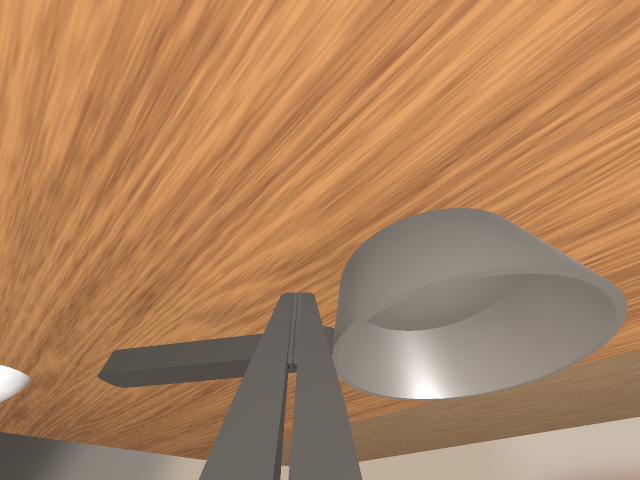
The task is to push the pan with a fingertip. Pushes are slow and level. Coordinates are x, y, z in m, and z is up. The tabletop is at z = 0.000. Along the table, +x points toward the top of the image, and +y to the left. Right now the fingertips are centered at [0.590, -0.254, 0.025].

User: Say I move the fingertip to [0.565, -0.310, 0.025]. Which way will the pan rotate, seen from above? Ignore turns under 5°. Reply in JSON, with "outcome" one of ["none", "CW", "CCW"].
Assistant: {"outcome": "CCW"}

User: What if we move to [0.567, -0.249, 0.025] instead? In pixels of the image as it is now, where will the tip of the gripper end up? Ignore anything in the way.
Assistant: [291, 320]

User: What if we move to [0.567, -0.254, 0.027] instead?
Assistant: [299, 322]
